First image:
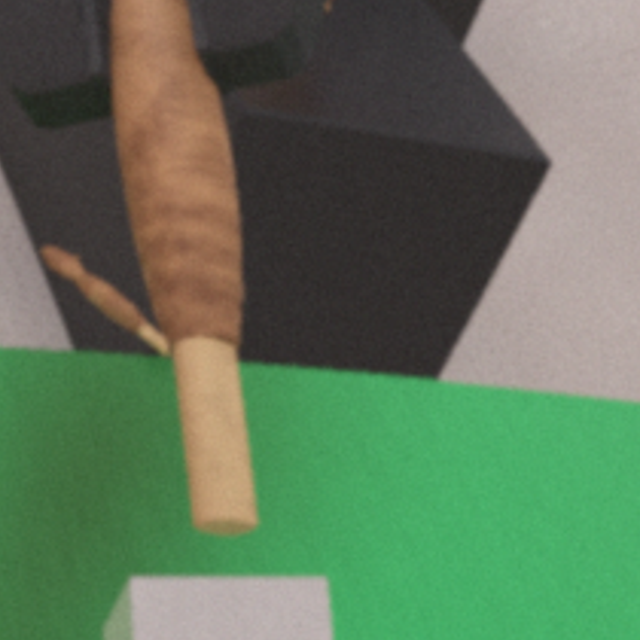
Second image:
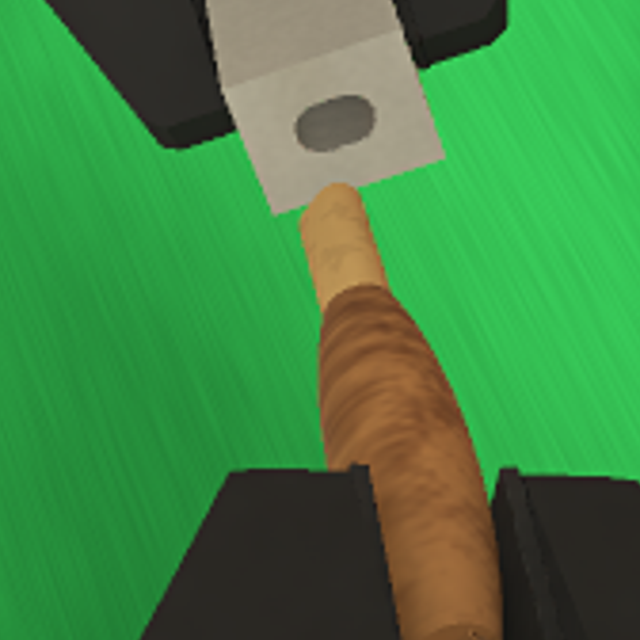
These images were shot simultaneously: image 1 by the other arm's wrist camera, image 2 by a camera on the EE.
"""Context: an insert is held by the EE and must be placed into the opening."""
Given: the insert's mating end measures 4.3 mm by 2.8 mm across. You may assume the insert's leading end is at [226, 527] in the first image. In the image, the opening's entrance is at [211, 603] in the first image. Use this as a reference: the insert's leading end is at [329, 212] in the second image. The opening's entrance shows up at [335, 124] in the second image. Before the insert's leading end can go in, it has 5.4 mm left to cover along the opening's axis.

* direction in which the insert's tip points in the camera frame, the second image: [0.06, -0.56, 0.83]
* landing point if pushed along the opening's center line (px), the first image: [233, 614]
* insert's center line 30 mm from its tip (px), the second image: [421, 539]
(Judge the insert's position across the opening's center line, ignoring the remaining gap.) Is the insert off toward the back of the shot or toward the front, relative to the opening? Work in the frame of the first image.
Toward the back
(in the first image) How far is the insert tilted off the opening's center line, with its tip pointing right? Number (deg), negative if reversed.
1
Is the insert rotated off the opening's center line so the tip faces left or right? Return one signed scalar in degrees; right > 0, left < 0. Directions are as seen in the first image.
1
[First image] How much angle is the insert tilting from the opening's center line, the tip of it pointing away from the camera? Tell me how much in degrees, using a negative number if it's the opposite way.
4
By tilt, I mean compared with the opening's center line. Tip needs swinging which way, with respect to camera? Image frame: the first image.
Toward the camera.
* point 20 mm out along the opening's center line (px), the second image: [386, 330]
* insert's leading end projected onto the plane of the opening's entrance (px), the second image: [318, 161]
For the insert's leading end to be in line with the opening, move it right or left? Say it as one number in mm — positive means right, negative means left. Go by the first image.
-1
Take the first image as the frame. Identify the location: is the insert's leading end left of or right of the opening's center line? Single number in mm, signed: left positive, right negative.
-1
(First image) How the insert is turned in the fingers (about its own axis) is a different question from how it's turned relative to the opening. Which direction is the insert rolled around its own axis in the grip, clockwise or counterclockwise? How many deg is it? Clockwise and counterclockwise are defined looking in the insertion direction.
clockwise, 29°
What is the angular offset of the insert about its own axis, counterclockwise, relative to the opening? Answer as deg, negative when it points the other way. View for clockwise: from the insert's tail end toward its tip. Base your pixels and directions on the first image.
37
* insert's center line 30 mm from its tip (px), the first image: [163, 87]
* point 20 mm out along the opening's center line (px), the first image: [181, 291]
